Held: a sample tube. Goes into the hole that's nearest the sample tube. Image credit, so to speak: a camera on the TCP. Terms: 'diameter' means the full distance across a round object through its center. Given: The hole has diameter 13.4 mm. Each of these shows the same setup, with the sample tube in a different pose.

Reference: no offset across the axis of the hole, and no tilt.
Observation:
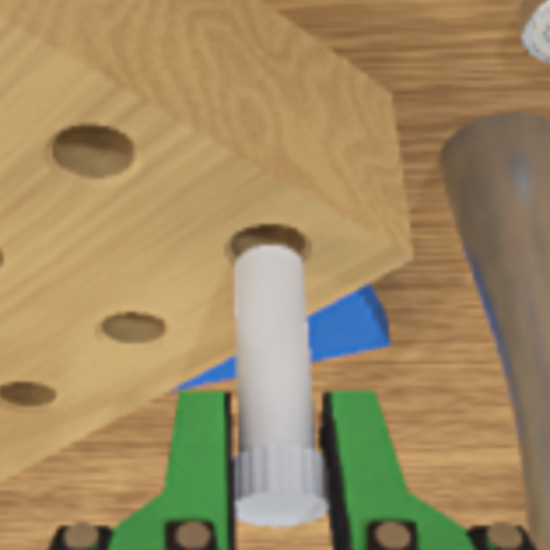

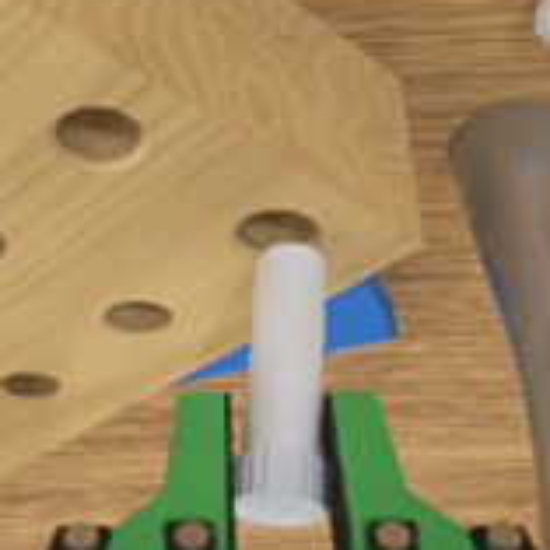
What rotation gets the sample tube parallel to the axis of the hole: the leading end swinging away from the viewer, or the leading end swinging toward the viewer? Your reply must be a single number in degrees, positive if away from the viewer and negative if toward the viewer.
1
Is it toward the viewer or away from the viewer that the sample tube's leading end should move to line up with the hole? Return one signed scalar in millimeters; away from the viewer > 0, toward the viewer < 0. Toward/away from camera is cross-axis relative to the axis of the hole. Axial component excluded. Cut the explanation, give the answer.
-3
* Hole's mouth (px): x=275, y=236
